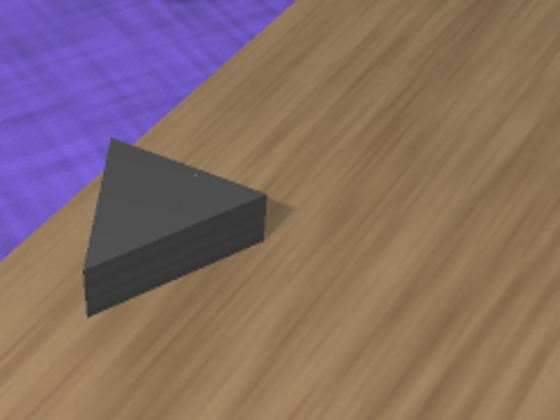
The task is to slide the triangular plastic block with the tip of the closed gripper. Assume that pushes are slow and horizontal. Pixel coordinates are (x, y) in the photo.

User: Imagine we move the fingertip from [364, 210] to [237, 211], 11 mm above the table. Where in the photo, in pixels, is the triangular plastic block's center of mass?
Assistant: [154, 221]

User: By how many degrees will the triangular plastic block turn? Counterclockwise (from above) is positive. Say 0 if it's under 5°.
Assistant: 0
